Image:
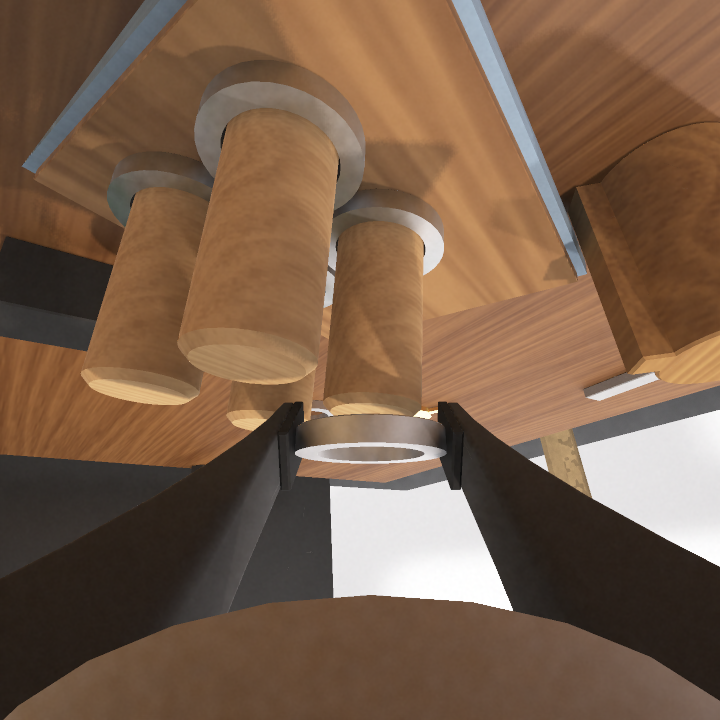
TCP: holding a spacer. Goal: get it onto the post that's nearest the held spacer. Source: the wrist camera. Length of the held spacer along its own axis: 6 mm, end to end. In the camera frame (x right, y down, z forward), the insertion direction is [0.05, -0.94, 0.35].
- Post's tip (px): [371, 414]
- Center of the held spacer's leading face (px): [370, 430]
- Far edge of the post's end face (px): [371, 423]
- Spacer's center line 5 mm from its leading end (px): [370, 450]
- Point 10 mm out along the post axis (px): [369, 454]
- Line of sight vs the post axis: 76°
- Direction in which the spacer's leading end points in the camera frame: [0.00, -0.94, 0.33]
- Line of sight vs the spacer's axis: 79°

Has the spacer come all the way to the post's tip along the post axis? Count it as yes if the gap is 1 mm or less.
No
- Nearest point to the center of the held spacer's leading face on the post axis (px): [370, 430]
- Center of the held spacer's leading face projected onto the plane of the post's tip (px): [371, 414]
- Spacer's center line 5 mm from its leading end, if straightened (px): [369, 450]

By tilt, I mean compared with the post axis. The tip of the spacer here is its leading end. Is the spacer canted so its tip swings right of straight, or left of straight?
Left

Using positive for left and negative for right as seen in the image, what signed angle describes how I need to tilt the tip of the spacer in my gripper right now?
-3°

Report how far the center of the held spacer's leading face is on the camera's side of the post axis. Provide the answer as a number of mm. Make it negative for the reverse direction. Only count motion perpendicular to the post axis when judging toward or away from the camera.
-0.1

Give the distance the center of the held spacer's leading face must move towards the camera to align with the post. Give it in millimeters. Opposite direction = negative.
0.1
